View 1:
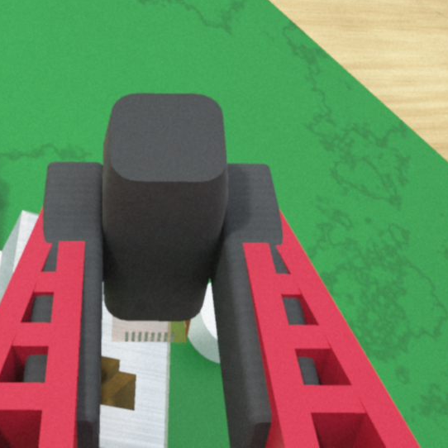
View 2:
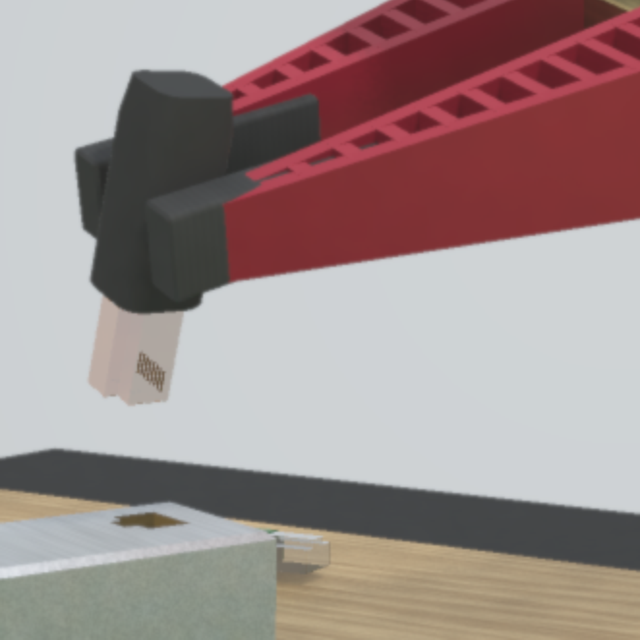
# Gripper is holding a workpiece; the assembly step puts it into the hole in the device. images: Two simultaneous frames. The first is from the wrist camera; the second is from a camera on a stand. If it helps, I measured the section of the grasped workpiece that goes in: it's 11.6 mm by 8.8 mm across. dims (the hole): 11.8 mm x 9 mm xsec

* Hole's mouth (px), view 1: [104, 386]
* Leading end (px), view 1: [148, 323]
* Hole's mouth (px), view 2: [151, 520]
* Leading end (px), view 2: [128, 387]
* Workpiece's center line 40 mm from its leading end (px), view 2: [173, 135]
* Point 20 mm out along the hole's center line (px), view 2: [151, 387]
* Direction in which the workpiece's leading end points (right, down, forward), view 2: [-0.23, 0.93, 0.27]
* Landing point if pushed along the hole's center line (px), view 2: [128, 523]
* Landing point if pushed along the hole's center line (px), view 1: [105, 366]

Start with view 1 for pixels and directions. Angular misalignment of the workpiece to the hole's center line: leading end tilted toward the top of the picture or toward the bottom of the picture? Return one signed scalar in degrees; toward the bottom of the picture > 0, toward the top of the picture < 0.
1

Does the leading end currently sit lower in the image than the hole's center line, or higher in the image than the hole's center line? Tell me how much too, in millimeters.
Higher, 4 mm

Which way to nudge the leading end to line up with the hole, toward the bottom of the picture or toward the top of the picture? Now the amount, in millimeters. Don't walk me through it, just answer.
Down, 4 mm

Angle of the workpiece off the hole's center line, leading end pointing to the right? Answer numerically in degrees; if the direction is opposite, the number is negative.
20

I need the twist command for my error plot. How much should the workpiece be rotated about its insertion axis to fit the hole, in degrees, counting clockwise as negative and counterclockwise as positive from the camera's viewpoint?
-3°

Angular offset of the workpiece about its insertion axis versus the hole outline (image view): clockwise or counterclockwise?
counterclockwise

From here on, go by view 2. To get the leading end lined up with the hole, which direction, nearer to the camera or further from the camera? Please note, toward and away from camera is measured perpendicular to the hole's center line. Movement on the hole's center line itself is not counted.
Further

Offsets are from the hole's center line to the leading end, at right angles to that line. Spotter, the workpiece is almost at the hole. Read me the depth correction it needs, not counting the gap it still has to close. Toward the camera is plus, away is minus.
-2 mm
